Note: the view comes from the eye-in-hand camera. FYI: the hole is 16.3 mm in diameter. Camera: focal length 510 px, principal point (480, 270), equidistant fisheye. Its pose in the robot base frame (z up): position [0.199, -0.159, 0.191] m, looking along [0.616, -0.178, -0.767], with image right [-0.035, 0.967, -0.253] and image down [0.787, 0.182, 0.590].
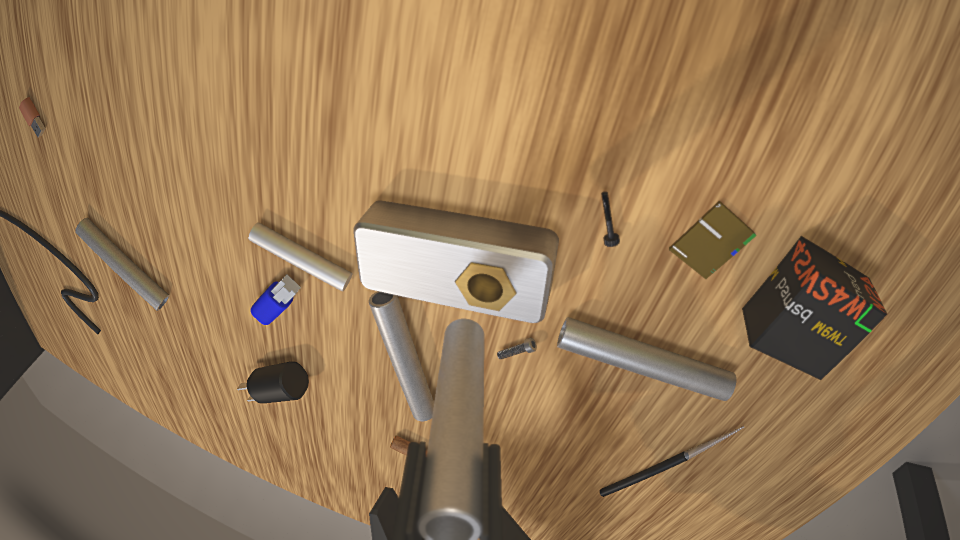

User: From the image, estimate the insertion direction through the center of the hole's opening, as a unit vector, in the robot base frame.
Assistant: [0.00, 0.00, -1.00]
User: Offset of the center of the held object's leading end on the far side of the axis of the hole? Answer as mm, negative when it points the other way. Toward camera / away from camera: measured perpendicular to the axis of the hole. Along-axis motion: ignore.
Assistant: 0.9
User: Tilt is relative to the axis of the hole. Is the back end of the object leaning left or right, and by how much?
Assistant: Right, 8.7°
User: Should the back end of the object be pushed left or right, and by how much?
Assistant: Left, 8.7°
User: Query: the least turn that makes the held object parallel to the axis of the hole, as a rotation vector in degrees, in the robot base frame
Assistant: [13, 15, 0]
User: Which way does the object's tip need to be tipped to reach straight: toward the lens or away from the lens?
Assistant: Toward the lens, by 18.3°.
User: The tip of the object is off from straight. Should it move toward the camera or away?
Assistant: toward
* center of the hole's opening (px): (484, 288)
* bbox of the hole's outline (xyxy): [467, 273, 502, 302]
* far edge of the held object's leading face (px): (459, 352)
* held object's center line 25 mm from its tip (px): (461, 371)
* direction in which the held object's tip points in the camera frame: [0.01, -0.39, 0.92]
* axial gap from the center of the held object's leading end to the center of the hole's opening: 30.3 mm
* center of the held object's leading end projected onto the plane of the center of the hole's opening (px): (483, 289)
